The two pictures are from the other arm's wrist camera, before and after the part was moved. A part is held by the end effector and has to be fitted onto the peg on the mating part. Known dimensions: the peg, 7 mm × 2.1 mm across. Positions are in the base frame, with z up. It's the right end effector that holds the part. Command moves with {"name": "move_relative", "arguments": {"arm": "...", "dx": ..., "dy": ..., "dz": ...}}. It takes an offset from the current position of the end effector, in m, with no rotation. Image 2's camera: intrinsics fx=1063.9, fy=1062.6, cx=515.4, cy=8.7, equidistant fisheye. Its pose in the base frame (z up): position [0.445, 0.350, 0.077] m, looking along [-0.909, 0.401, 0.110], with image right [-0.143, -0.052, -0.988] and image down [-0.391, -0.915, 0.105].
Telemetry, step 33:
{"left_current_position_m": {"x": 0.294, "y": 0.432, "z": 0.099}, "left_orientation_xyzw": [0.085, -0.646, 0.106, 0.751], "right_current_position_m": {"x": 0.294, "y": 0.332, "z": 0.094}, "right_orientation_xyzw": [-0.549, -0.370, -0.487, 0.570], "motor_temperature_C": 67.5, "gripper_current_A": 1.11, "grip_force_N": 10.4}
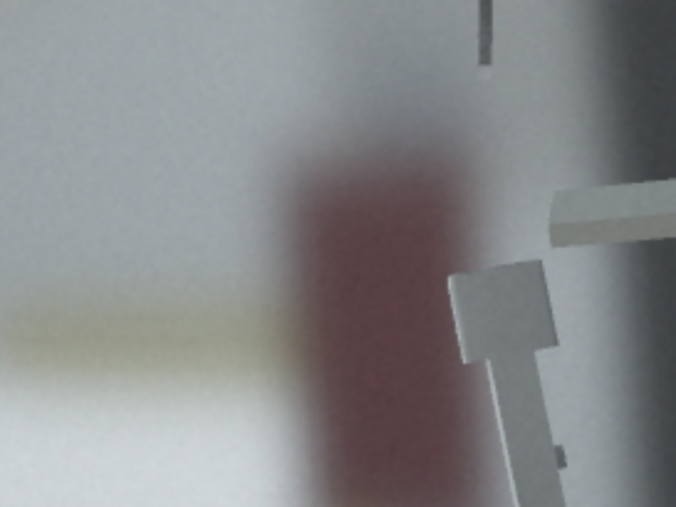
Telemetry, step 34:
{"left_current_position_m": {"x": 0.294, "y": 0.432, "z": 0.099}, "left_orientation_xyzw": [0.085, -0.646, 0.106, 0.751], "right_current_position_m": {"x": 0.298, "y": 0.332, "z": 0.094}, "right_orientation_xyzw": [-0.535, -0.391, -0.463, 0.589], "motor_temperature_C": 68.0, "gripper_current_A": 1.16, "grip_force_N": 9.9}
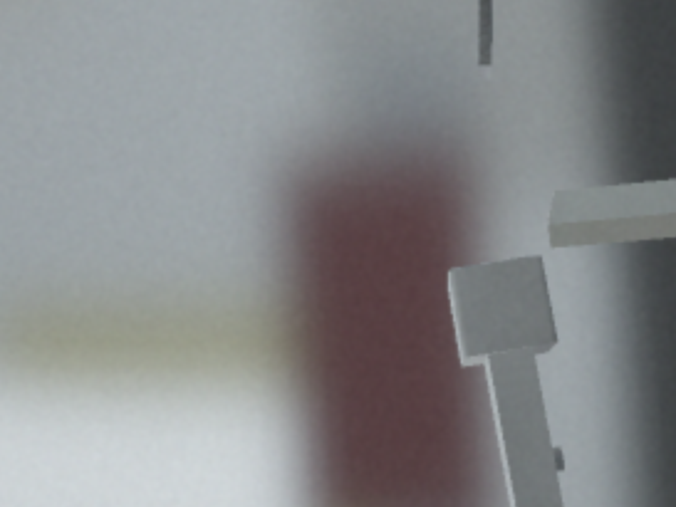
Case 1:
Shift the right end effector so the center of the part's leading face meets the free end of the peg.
{"name": "move_relative", "arguments": {"arm": "right", "dx": -0.003, "dy": 0.031, "dz": 0.000}}
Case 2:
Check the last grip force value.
9.9 N
